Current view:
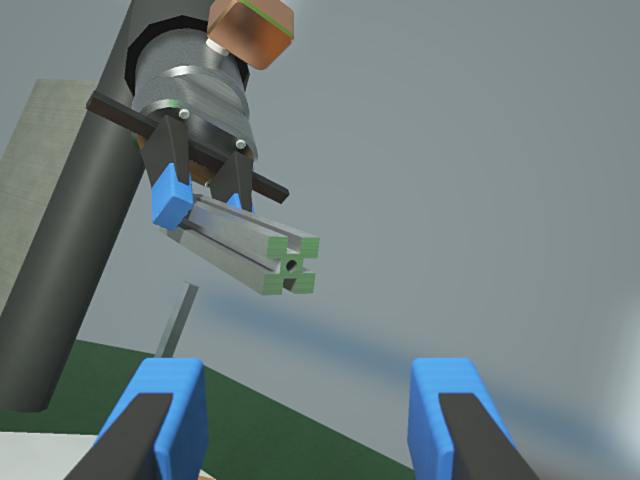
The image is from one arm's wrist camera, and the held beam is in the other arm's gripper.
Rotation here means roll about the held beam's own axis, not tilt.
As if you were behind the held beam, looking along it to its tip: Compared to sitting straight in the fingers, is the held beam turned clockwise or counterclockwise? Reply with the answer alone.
clockwise
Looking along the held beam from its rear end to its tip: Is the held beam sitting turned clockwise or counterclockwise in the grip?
clockwise
